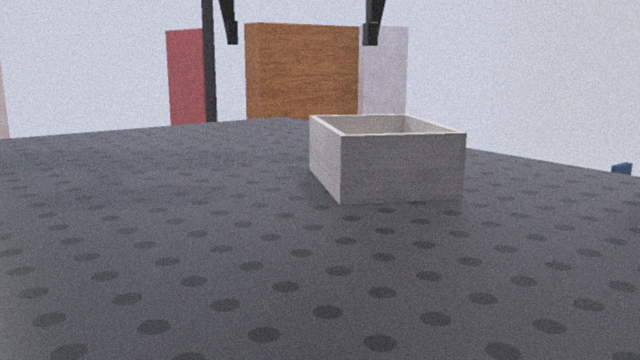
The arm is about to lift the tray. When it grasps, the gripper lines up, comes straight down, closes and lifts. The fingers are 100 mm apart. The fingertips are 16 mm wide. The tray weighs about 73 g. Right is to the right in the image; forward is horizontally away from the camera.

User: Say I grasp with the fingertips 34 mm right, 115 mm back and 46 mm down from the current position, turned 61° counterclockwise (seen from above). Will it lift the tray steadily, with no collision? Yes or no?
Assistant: No
